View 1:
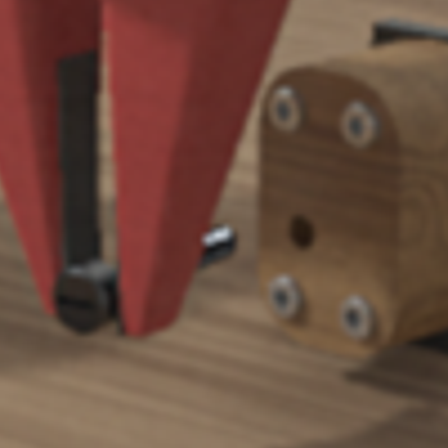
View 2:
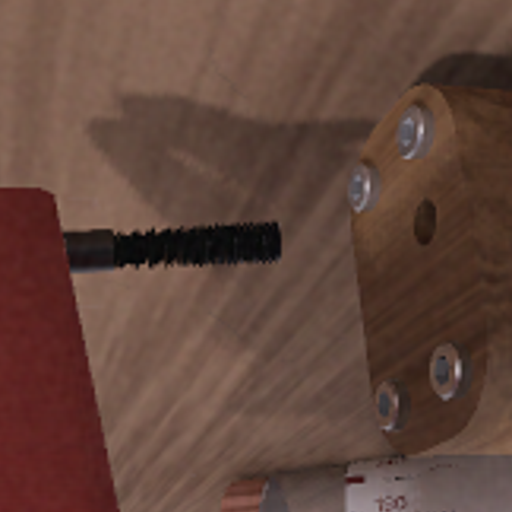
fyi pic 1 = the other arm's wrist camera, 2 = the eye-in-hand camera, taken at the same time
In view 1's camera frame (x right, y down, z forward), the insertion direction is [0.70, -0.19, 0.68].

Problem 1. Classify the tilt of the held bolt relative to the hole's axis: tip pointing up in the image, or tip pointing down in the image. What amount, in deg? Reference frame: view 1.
Up, 4°
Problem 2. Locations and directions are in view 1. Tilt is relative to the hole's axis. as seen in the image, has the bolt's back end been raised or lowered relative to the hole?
it's been lowered.
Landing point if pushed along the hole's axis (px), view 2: (422, 248)
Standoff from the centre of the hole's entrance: 14.4 mm
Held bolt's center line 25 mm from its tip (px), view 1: (100, 293)
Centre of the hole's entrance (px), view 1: (301, 232)
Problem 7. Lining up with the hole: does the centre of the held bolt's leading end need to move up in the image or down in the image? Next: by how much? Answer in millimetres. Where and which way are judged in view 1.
Down, 1.5 mm
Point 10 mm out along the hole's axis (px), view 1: (243, 249)
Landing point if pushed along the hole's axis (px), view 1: (308, 217)
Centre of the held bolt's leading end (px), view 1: (224, 241)
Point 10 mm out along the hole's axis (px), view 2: (325, 217)
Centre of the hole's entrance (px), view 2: (425, 222)
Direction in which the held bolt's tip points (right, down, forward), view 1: [0.55, -0.22, 0.81]
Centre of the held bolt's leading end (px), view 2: (277, 242)
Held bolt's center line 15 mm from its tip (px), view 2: (113, 250)
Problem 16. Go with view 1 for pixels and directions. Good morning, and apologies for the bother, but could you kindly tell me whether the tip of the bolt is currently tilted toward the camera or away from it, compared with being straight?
Away
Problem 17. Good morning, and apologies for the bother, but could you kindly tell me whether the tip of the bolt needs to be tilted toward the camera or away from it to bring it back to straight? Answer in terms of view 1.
Toward
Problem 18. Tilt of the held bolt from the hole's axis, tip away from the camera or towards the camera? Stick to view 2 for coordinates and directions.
Towards
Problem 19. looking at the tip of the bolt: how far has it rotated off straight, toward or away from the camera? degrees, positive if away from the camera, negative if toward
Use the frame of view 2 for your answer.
-10°
